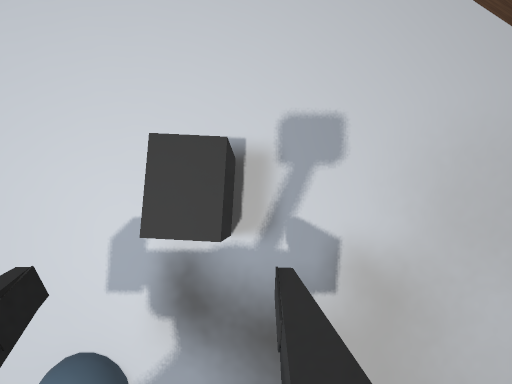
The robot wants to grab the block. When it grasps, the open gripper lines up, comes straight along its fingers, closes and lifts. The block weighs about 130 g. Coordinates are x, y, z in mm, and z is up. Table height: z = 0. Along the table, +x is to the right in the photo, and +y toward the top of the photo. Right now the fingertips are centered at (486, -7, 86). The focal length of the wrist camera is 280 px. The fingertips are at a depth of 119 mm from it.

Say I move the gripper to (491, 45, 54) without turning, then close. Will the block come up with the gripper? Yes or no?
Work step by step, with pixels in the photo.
Open fingertips: (101, 172) and (279, 172)
Their height above the table: 54 mm
Way in: clear.
The fingers overlap it by 10 mm from their tips.
Width at the pads: 43 mm
Once gripped, the pads press on it head-on.
Weight: about 130 g
Center of mass: (195, 191)
The pads can hold that.
Answer: Yes

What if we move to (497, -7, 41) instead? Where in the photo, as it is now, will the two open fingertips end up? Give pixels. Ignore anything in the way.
(119, 263) and (289, 264)

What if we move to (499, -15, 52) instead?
(112, 280) and (295, 281)
